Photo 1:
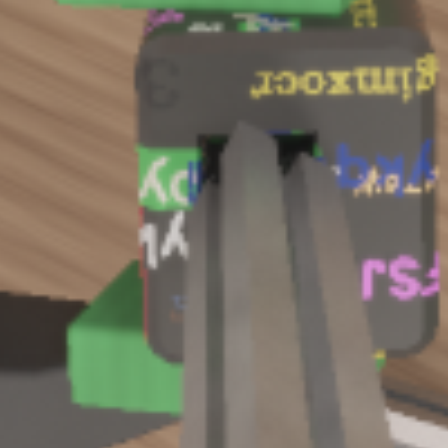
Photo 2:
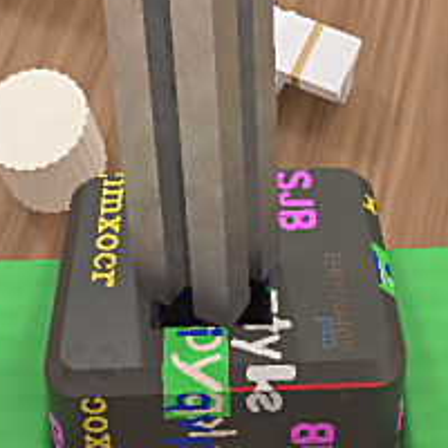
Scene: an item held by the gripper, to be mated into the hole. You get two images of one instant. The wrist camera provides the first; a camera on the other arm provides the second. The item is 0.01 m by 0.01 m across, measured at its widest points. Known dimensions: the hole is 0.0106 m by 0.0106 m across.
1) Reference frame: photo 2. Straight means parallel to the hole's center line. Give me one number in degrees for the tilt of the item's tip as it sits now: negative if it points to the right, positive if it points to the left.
-2°
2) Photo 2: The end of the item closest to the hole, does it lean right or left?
It leans right.
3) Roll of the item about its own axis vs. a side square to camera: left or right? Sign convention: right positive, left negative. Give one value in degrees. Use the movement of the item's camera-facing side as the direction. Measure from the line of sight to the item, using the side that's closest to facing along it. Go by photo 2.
-33
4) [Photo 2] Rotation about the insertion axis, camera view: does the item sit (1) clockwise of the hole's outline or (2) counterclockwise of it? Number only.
1
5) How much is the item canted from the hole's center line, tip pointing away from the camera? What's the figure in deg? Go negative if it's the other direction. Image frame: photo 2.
-2
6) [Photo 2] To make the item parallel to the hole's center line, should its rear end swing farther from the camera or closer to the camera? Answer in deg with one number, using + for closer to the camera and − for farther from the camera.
2
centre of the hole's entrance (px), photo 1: (259, 191)
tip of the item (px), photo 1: (262, 191)
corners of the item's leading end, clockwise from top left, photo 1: (240, 120), (335, 169), (283, 262), (188, 213)
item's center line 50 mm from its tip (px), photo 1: (280, 412)
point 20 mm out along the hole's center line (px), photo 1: (257, 270)
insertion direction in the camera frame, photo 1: [-0.04, -0.17, 0.98]
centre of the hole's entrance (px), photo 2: (210, 279)
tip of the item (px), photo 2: (209, 273)
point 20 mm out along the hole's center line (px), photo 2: (205, 110)
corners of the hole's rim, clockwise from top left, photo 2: (156, 239), (263, 236), (269, 322), (152, 326)
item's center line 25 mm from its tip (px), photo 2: (194, 52)
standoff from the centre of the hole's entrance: 0.4 mm
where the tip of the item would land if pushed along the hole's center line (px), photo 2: (209, 277)
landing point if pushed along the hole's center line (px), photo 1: (262, 190)
